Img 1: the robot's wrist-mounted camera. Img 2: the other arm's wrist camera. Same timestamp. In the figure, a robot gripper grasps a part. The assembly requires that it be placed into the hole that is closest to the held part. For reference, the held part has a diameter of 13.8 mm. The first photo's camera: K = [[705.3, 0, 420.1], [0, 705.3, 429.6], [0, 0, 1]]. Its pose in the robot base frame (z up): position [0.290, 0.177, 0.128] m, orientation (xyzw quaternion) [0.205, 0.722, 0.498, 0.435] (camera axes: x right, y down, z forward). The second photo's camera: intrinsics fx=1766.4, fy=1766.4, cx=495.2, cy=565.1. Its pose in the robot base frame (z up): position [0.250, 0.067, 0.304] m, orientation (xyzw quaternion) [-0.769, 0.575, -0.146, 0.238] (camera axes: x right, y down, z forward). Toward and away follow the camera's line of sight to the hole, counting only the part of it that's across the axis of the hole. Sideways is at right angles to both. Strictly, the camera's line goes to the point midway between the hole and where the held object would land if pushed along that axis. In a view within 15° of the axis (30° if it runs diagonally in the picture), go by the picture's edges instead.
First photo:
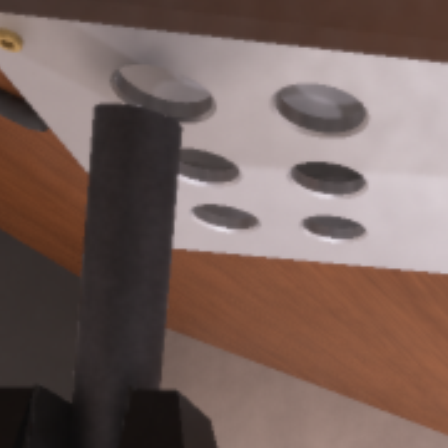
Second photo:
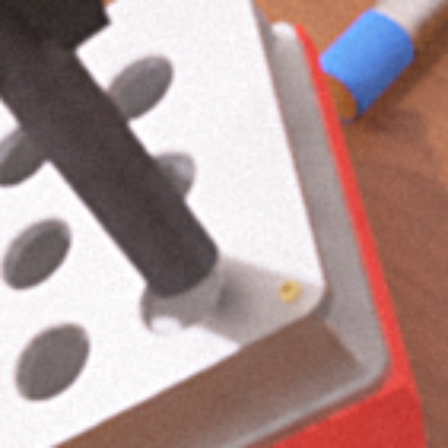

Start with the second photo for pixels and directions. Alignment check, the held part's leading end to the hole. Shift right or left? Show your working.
Tip at [184, 267], hole at [178, 293]
Gap along the axis ≈ 4.2 mm
Pushed straight in, it lands at [197, 281]
Its miss has a component of 22.5 px right
Scale that way ≈ 5.98 px/mm
Offset = 22.5 / 5.98 = 3.8 mm
Answer: left
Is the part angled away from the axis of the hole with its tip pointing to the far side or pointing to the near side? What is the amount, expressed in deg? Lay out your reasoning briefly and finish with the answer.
Tip at [184, 267]
30 mm back along its center line: [80, 131]
If it were straight, that would be at [76, 157]
The difference has a component of 20.1 px to the far side
At about 4.12 px/mm, that's 20.1 / 4.12 = 4.9 mm
Its tail end leans asin(4.9 / 30) = 9° that way, so its tip points to the near side
Answer: near side, 9 deg
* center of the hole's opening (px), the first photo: [164, 96]
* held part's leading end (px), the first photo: [139, 119]
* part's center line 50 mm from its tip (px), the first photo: [115, 416]
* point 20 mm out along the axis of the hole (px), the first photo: [151, 210]
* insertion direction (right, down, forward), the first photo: [0.07, -0.99, 0.11]
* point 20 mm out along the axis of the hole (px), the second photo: [110, 225]
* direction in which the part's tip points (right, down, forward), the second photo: [0.41, 0.57, 0.71]
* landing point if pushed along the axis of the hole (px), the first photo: [141, 95]
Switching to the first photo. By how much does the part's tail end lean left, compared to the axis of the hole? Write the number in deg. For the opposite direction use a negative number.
-2
